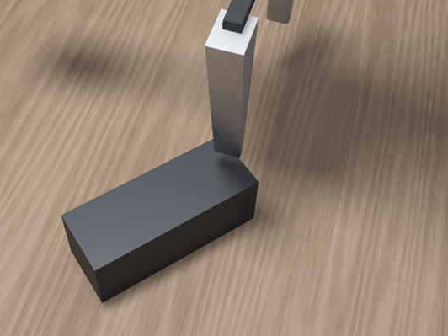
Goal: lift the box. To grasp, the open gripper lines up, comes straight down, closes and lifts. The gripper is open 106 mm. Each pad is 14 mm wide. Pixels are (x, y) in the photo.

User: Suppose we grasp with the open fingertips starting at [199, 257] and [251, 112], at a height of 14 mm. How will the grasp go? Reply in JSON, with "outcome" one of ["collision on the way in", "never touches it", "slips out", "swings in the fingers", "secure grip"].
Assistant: {"outcome": "slips out"}
